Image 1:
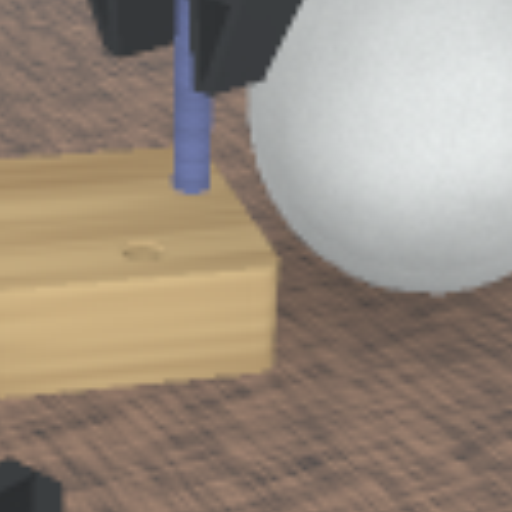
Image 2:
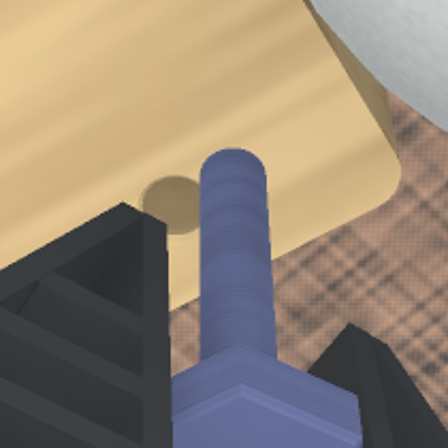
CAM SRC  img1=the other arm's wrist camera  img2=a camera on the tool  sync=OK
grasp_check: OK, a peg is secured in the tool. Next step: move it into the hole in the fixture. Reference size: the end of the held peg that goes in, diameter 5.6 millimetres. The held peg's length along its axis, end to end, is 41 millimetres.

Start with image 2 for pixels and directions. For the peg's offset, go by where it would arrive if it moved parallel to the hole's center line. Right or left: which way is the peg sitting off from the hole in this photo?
right
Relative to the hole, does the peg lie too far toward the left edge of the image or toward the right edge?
It lies too far toward the right edge.
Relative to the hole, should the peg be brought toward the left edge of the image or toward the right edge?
It should be brought toward the left edge.
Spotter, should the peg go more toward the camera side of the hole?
No
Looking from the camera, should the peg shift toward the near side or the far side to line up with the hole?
Far side
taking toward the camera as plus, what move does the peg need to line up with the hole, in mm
-7.9 mm
